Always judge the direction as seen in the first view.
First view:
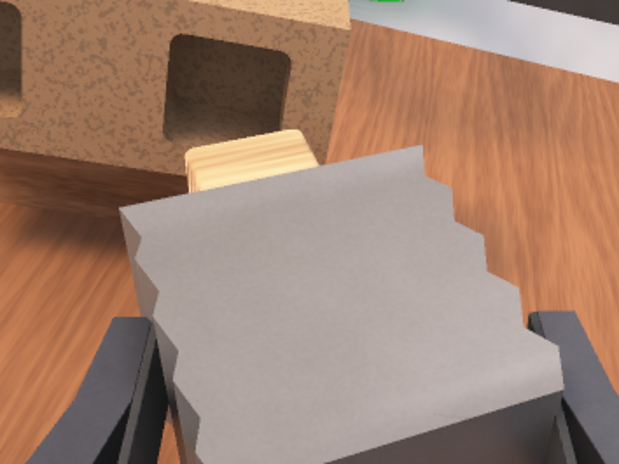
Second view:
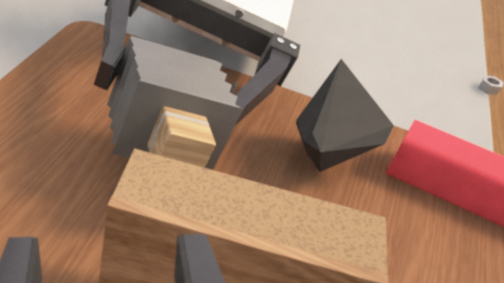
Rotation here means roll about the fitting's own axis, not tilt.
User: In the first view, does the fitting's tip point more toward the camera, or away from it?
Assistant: Away
